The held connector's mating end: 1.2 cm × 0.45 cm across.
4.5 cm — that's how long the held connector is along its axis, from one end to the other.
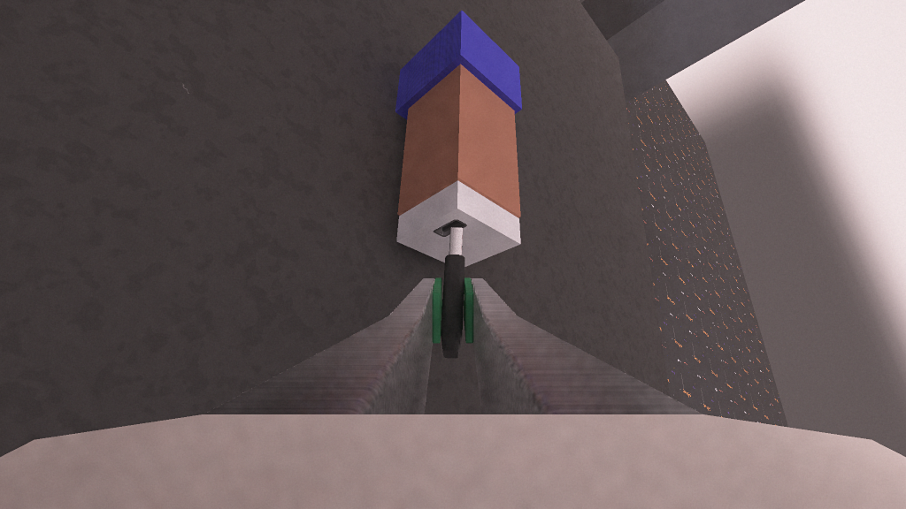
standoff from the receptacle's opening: 9 mm
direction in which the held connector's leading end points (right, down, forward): [0.05, -0.89, 0.45]
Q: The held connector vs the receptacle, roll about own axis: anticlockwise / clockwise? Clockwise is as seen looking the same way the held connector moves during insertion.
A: anticlockwise
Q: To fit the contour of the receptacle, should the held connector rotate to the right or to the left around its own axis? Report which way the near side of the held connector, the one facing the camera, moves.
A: right
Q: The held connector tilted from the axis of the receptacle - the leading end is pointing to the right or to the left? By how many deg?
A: right, 1°
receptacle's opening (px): (449, 228)
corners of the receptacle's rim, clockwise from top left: (434, 231), (456, 220), (465, 225), (443, 235)
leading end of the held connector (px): (456, 235)
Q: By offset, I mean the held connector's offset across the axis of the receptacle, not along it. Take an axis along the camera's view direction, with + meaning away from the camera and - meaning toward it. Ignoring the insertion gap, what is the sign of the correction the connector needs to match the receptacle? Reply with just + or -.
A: +
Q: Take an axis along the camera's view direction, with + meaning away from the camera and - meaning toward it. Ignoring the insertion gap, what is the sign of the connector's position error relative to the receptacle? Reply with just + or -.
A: -
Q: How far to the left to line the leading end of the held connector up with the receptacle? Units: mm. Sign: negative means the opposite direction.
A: 3
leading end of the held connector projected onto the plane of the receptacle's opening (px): (457, 215)
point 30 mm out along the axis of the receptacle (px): (447, 296)
